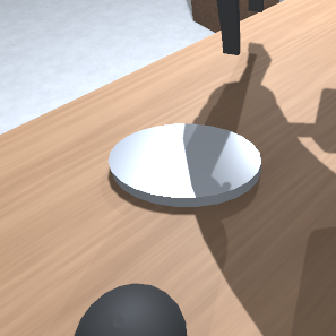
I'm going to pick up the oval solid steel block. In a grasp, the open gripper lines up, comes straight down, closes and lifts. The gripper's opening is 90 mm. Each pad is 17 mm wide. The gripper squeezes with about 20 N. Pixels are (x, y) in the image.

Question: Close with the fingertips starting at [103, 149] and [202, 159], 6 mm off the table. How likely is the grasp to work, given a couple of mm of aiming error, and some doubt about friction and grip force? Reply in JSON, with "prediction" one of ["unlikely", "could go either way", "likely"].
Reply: {"prediction": "unlikely"}
